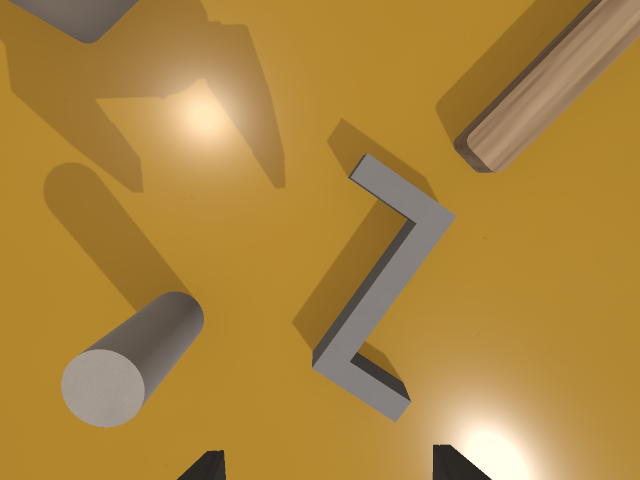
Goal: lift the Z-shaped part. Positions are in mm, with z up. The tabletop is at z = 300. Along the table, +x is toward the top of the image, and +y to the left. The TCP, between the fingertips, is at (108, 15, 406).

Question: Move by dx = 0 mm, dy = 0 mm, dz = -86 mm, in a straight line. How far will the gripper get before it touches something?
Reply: All the way
